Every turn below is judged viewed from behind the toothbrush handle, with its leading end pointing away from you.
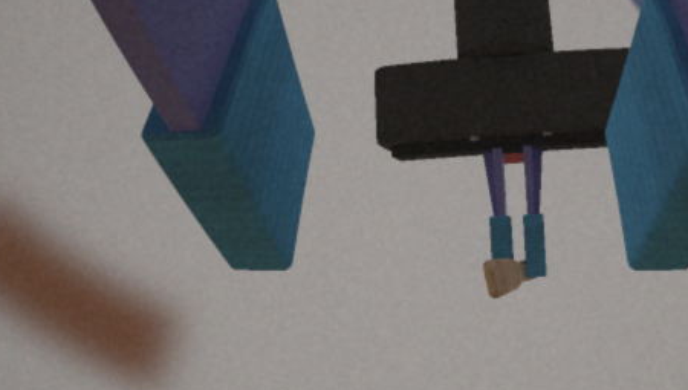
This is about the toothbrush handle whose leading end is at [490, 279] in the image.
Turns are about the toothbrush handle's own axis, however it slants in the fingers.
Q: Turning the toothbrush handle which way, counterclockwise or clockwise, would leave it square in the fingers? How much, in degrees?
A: counterclockwise, 11°
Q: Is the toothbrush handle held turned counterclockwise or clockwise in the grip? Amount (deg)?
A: clockwise, 11°
